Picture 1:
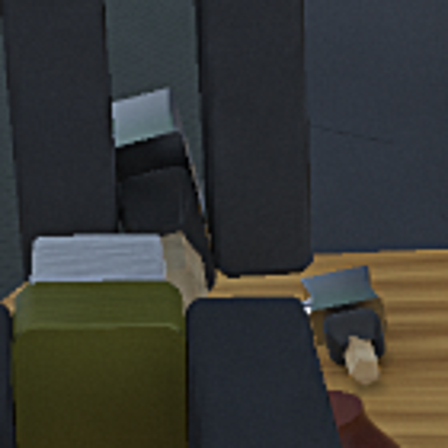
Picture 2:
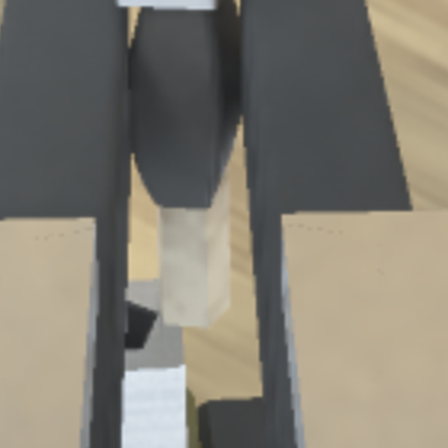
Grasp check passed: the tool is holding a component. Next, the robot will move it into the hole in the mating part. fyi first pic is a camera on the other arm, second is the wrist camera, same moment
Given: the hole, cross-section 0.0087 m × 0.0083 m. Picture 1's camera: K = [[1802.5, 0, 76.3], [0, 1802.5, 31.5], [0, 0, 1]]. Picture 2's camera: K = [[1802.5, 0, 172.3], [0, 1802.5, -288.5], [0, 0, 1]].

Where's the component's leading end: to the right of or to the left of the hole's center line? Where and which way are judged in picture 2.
Right
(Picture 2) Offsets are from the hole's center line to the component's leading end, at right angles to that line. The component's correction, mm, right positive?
-8.1 mm
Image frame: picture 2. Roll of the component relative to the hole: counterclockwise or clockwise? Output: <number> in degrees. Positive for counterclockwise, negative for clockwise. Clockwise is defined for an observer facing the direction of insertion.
-14
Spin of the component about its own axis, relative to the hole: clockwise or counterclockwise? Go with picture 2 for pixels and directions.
Clockwise
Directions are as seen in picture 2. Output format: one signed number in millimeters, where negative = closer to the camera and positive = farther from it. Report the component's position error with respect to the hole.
0.9
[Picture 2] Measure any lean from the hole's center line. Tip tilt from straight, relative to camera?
8° toward the camera.
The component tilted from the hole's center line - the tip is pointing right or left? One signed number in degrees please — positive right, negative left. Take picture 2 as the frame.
0
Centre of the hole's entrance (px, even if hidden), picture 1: (98, 296)
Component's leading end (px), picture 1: (173, 298)
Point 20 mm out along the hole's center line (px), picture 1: (97, 222)
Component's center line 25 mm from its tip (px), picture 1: (165, 232)
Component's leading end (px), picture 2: (192, 311)
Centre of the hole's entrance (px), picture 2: (112, 324)
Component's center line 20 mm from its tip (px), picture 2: (188, 124)
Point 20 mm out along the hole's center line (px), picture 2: (105, 150)
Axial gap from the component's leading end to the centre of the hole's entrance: 0.06 cm
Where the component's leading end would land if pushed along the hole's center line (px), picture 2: (192, 316)
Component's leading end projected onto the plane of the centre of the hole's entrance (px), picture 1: (173, 300)
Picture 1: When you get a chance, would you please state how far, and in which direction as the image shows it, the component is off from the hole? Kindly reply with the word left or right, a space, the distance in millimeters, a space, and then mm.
right 8.1 mm
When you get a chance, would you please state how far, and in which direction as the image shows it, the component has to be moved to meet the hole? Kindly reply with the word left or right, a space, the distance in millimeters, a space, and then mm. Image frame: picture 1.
left 8.1 mm
